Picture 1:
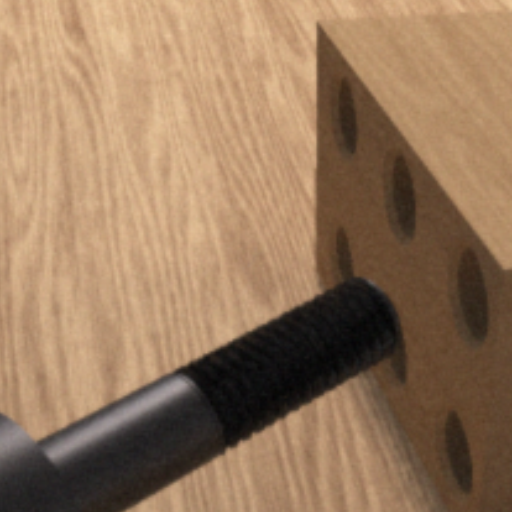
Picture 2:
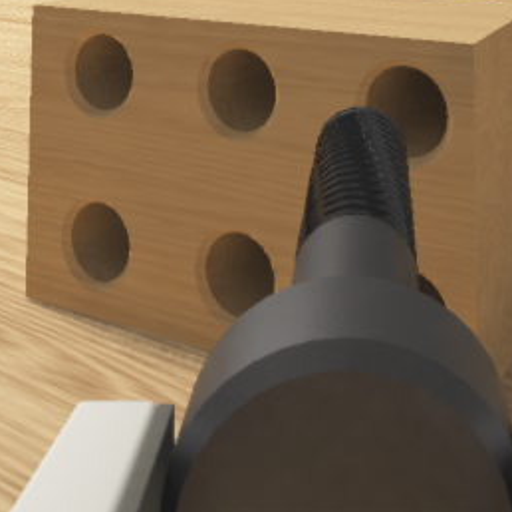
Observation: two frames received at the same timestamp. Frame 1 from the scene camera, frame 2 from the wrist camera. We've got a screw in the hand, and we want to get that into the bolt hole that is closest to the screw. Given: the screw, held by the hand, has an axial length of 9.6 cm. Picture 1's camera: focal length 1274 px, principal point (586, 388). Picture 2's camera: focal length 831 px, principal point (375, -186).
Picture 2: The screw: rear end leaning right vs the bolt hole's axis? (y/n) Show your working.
Tip at (360, 150)
50 mm back along its center line: (355, 280)
If it were straight, that would be at (226, 246)
The difference has a component of 117.0 px right
At about 5.62 px/mm, that's 117.0 / 5.62 = 20.8 mm
Its rear end leans asin(20.8 / 50) = 25° that way, so its tip points left
Answer: Yes

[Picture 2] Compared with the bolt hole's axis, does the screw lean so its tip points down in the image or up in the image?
Up

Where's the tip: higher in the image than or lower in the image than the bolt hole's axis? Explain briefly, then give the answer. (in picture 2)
Tip at (360, 150), bolt hole at (402, 113)
Gap along the axis ≈ 22.0 mm
Pushed straight in, it lands at (400, 122)
Its miss has a component of 9.0 px down in the image
Scale that way ≈ 4.29 px/mm
Offset = 9.0 / 4.29 = 2.1 mm
Answer: Lower
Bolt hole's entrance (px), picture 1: (466, 295)
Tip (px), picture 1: (373, 315)
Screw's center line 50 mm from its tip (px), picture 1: (187, 418)
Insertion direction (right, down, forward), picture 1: [0.89, -0.17, 0.42]
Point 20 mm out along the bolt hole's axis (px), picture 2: (367, 138)
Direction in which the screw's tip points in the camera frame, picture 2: [0.00, 0.00, 1.00]
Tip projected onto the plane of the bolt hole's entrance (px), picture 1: (465, 301)
